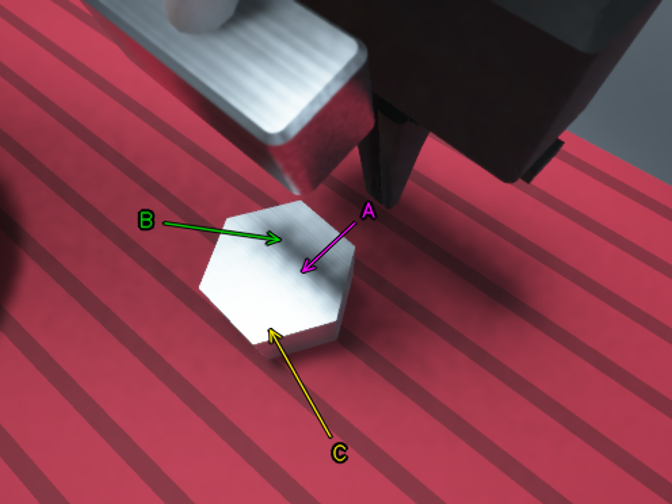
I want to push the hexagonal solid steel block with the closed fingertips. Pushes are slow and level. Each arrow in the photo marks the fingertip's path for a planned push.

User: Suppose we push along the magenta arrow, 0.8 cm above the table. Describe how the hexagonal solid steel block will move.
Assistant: It slides along with almost no turn.
